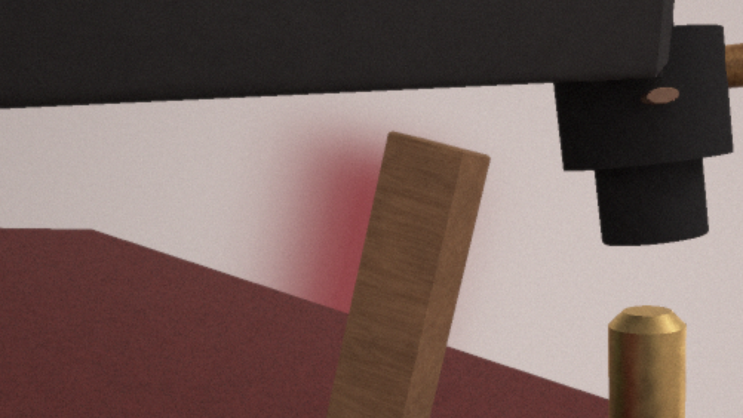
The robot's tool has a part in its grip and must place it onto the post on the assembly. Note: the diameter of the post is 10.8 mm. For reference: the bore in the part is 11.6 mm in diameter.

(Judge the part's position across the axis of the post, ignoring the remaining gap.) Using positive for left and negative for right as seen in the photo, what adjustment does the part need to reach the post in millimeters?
+1.1 mm

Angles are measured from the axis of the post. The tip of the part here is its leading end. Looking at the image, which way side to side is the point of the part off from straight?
Right

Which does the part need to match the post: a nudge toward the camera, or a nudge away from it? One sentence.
It needs a nudge toward the camera.

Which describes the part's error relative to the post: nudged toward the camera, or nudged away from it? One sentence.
It's nudged away from the camera.

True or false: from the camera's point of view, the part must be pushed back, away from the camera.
False
